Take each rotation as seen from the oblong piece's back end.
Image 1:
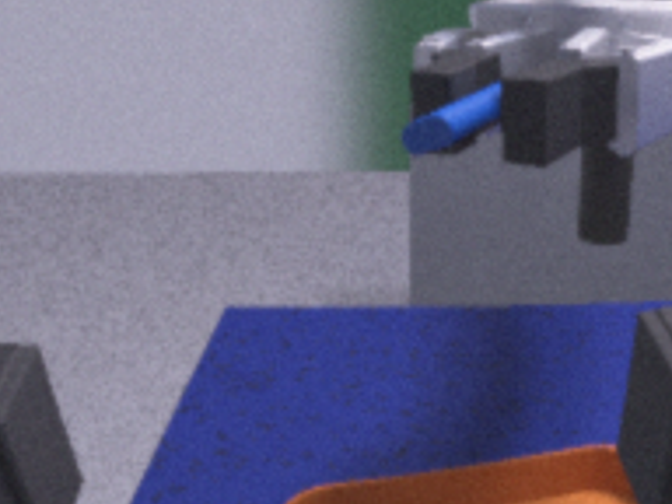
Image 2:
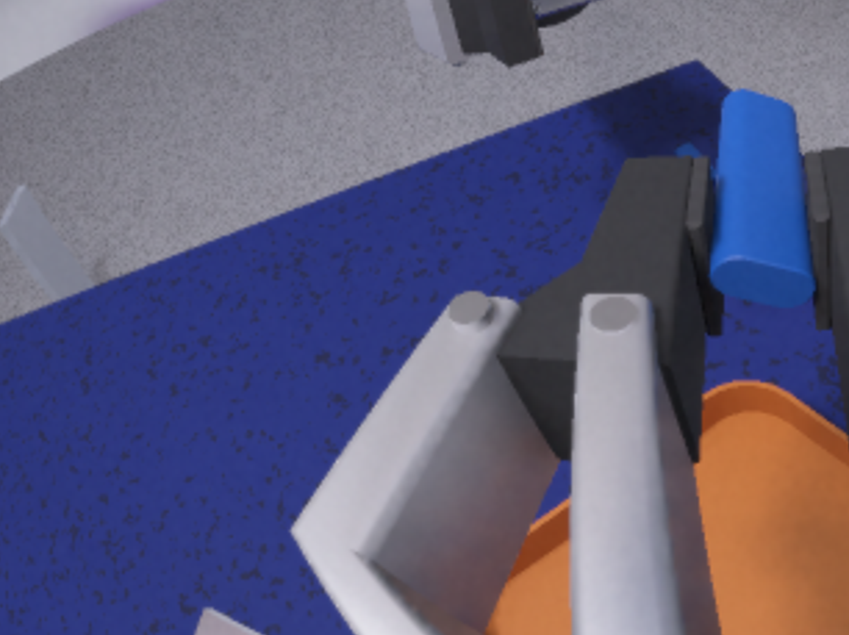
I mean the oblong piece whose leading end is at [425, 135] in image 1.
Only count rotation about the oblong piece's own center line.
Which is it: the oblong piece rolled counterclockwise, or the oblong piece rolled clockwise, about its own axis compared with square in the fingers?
clockwise
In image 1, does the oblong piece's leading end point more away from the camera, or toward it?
toward
